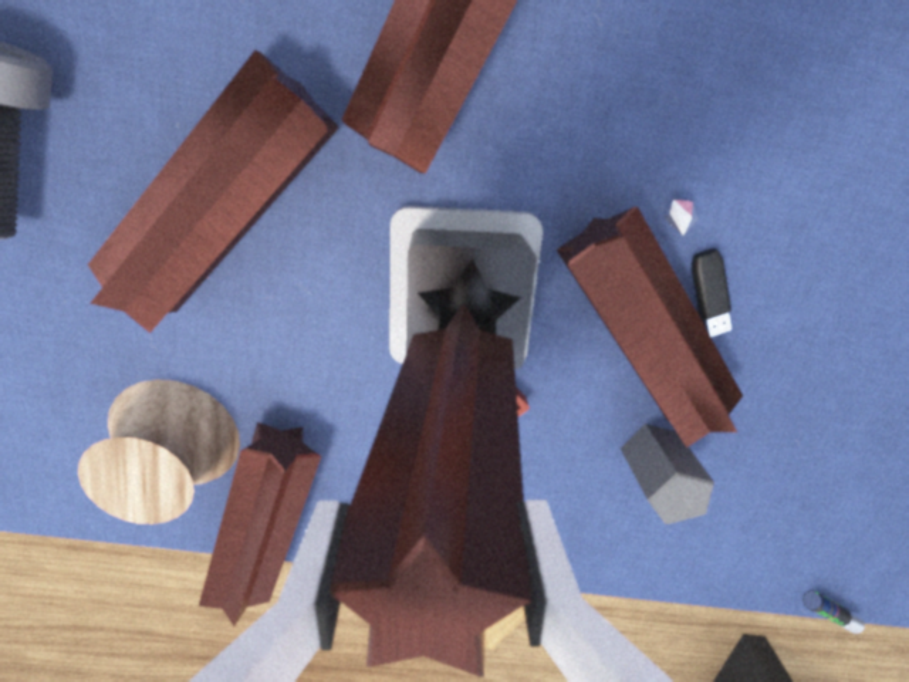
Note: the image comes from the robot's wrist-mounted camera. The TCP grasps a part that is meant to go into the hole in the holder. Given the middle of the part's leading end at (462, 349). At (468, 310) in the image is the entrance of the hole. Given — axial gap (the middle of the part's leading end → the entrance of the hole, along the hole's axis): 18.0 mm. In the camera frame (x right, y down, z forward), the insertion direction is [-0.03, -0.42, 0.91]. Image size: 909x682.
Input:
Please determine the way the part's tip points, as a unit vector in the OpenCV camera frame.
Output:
[0.07, -0.42, 0.91]
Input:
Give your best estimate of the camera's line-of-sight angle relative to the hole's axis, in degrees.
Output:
22
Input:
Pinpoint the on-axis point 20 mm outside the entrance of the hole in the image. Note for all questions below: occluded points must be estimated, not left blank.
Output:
(471, 328)
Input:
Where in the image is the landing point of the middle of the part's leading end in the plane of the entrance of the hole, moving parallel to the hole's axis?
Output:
(460, 333)
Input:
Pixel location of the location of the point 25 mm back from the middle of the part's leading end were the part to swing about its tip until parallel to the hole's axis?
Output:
(465, 377)
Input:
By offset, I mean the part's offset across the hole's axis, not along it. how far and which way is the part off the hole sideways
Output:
4.8 mm left
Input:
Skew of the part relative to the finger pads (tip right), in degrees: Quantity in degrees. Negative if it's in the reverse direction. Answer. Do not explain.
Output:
6
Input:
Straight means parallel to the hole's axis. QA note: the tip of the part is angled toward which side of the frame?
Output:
Right
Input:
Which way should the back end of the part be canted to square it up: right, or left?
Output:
It should be canted right.
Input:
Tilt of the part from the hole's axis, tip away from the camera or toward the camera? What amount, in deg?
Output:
1° away
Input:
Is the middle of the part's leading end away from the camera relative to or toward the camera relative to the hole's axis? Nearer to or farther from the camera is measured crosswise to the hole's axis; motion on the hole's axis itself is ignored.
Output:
Away
